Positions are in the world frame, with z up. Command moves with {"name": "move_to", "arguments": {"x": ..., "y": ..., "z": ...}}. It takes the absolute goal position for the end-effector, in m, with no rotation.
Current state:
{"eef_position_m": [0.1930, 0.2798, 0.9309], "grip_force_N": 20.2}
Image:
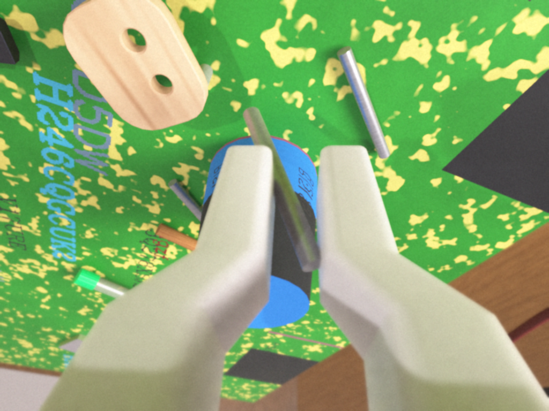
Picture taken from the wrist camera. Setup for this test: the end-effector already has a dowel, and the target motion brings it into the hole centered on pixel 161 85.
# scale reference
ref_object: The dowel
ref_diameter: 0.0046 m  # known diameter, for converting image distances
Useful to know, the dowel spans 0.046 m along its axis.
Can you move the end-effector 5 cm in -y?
{"name": "move_to", "arguments": {"x": 0.1930, "y": 0.2298, "z": 0.9309}}
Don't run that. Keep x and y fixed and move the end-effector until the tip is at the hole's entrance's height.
{"name": "move_to", "arguments": {"x": 0.1930, "y": 0.2798, "z": 0.9183}}
